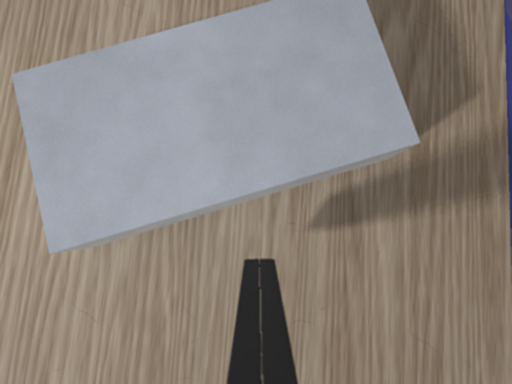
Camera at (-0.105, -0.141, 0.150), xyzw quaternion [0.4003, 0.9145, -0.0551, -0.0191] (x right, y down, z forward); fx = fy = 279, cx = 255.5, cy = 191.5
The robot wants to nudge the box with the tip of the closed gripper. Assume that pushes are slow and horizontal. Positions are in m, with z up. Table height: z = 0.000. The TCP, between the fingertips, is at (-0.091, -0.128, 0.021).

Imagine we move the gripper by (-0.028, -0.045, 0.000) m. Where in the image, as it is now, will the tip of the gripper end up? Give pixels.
(229, 154)

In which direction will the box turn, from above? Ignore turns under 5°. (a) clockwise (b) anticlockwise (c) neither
c

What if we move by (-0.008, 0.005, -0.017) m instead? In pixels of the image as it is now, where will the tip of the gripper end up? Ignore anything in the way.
(276, 256)

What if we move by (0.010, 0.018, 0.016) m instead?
(276, 327)

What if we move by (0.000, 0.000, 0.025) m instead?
(259, 277)

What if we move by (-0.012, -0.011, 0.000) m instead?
(259, 230)

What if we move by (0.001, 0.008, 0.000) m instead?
(270, 282)

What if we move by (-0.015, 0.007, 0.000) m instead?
(293, 251)
